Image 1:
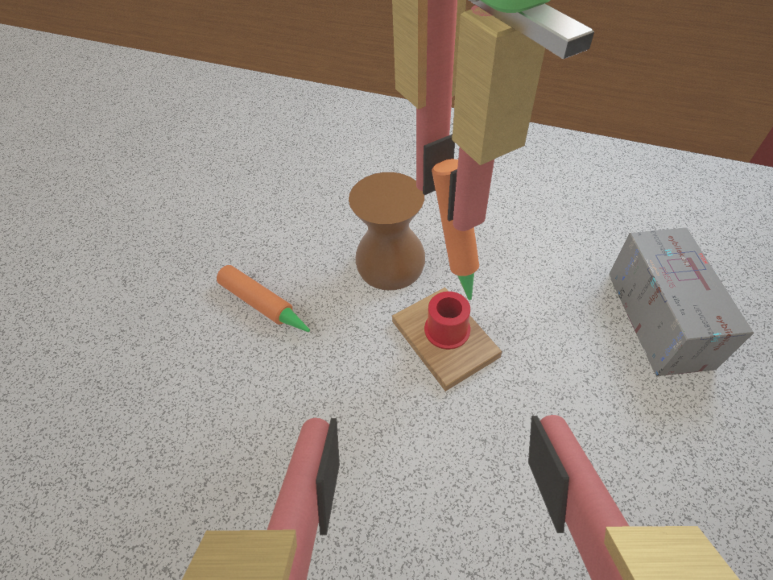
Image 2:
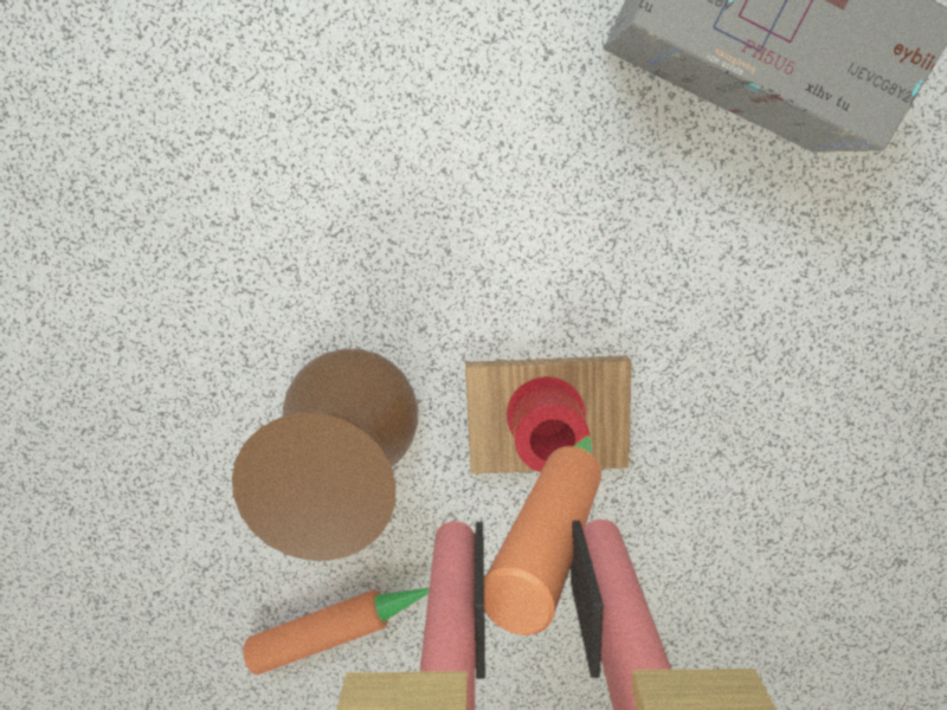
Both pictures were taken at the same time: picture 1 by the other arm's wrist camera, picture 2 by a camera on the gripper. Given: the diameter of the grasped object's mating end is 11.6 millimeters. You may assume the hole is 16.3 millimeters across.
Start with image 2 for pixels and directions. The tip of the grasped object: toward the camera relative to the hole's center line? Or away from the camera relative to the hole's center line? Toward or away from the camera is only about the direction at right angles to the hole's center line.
toward
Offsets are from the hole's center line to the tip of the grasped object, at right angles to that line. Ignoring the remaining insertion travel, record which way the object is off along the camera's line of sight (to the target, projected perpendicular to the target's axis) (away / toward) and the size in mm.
Toward, 4 mm
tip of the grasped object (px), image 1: [469, 299]
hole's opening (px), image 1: [449, 307]
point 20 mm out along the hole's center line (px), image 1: [451, 288]
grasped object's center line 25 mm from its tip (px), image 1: [464, 265]
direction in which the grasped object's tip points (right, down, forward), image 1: [0.22, 0.78, 0.59]
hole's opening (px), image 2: [552, 440]
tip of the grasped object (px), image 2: [587, 439]
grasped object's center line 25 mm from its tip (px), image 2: [572, 474]
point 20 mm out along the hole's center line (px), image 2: [559, 465]
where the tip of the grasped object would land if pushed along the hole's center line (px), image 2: [580, 421]
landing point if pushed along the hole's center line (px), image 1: [467, 313]
